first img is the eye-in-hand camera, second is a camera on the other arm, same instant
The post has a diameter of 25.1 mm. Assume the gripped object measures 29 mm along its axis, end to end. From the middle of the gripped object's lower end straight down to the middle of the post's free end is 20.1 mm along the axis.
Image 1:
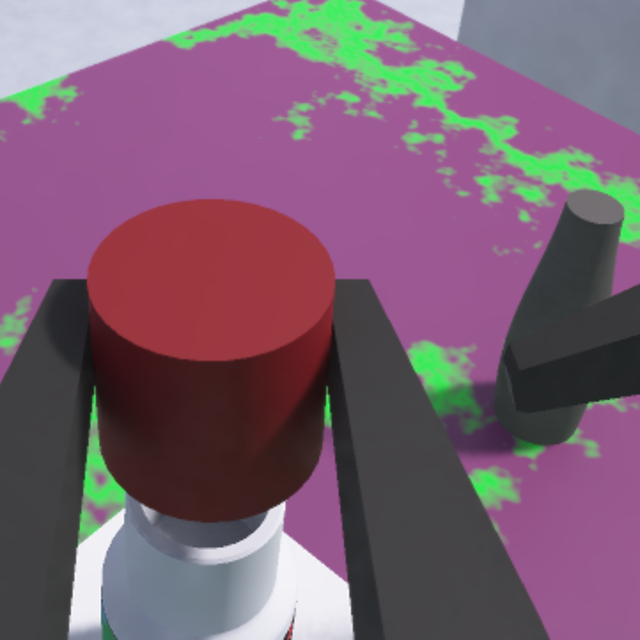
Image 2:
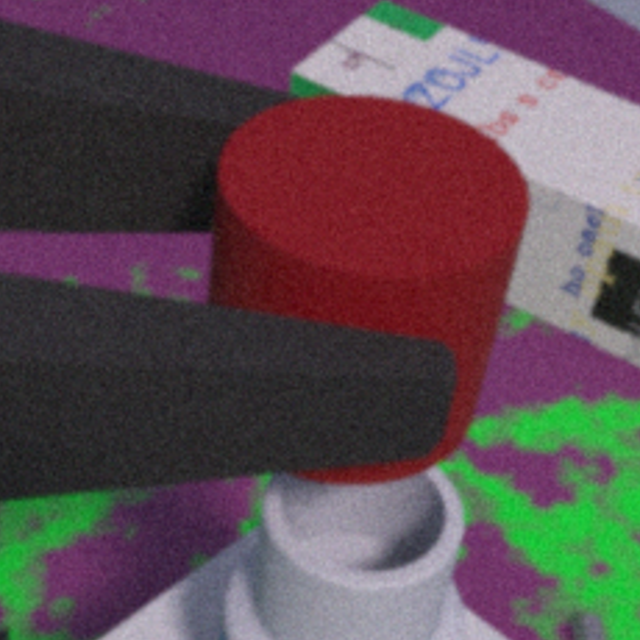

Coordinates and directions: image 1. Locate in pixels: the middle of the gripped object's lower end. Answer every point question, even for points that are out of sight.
(211, 429)

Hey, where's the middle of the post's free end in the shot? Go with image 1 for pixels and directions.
(205, 490)

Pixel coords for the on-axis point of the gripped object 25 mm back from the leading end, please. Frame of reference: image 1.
(211, 293)

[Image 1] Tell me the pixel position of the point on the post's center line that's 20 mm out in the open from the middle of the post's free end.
(211, 400)

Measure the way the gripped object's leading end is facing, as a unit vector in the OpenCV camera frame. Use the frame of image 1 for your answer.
[0.00, 0.85, 0.52]

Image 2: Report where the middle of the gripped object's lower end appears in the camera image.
(336, 388)

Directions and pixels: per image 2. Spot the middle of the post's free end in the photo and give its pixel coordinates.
(363, 507)

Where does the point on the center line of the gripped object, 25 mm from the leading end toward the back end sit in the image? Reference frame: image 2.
(369, 208)

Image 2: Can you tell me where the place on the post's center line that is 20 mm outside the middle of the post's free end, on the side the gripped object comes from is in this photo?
(384, 392)

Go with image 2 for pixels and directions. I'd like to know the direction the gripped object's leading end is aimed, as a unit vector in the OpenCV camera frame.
[-0.05, 0.68, 0.73]

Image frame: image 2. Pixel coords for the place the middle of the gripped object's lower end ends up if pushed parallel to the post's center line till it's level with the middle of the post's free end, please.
(319, 504)

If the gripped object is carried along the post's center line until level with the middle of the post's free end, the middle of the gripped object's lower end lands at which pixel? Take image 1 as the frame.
(205, 520)

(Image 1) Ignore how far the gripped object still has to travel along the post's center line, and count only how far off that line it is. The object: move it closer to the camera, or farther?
Farther

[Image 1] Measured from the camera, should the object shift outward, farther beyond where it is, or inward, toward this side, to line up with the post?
Outward

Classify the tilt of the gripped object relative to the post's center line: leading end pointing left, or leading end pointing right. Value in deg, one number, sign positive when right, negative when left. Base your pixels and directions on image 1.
+3

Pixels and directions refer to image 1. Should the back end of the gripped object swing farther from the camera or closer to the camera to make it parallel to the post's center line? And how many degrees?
Closer, 1 deg
